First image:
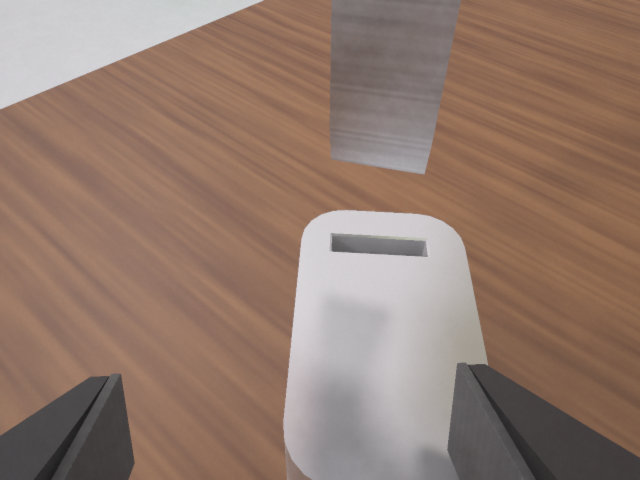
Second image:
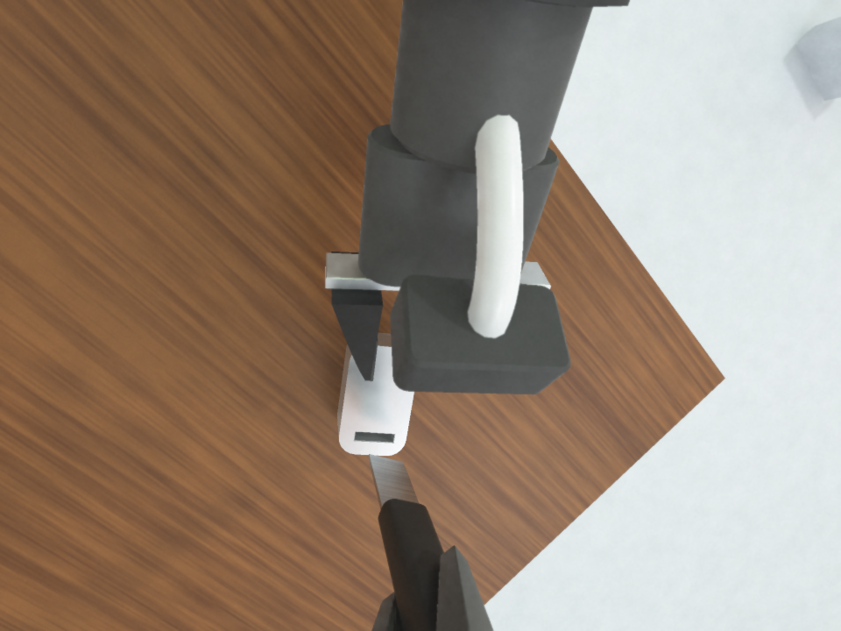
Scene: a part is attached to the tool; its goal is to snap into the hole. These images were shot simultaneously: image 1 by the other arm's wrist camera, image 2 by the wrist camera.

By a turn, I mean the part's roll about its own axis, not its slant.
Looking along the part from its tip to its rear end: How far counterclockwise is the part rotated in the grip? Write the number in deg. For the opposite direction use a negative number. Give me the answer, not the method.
-31.6
